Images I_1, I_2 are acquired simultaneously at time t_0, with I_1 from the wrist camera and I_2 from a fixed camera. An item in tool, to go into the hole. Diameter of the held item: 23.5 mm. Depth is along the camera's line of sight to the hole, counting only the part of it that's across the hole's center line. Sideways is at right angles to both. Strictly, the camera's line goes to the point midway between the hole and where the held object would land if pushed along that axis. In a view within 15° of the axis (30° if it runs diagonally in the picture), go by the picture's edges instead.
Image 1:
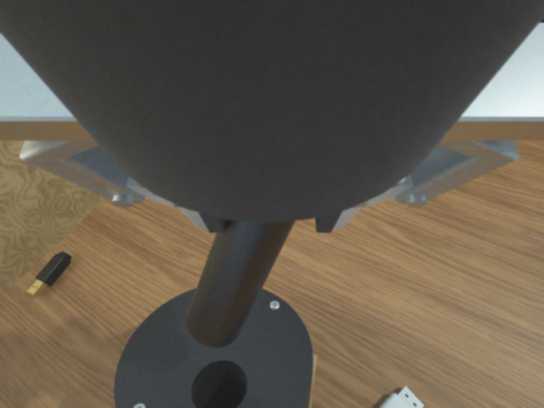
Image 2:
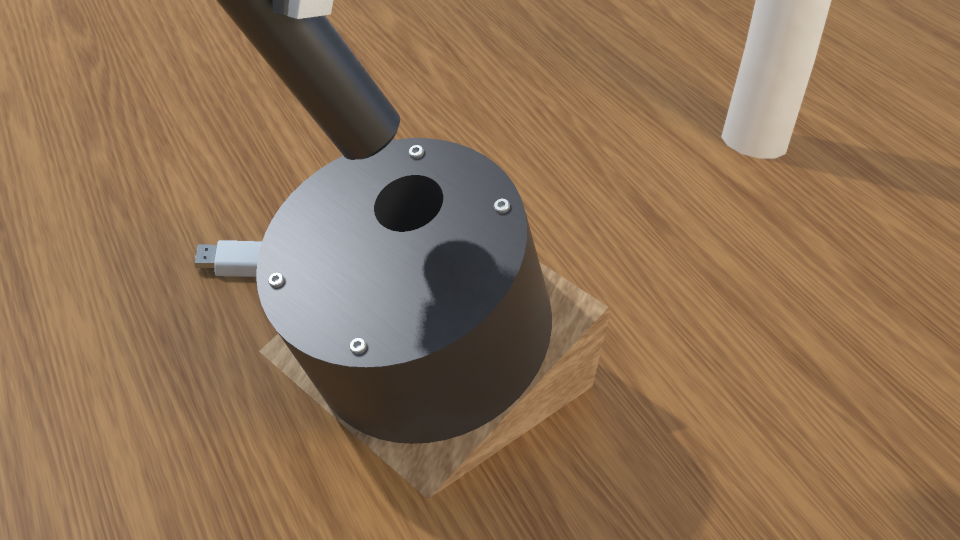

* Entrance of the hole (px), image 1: [219, 386]
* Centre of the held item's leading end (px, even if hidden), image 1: [212, 324]
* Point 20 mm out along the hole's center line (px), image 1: [215, 360]
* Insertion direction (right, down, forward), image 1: [0.00, 0.87, 0.49]
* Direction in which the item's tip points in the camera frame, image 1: [-0.36, 0.82, 0.45]
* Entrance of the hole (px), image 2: [408, 202]
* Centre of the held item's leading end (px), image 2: [374, 138]
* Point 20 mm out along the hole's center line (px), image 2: [394, 168]
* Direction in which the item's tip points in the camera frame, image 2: [0.49, 0.63, 0.60]
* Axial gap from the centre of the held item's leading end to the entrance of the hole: 39.3 mm
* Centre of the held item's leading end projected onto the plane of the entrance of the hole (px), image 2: [404, 209]
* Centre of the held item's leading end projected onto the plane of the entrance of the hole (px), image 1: [220, 379]
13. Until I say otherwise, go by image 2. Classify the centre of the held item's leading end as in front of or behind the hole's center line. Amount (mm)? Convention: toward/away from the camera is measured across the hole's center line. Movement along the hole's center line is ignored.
2.0 mm in front
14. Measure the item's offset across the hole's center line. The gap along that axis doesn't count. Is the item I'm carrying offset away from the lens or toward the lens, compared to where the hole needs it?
It's offset toward the lens.
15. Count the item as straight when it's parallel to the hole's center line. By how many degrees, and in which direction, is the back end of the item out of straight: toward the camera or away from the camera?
16°, away from the camera
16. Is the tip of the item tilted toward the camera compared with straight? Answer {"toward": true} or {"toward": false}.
{"toward": true}
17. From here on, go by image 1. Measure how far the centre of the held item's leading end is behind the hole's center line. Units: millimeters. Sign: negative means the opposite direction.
3.0
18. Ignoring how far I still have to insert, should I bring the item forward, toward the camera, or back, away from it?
I should bring it forward.
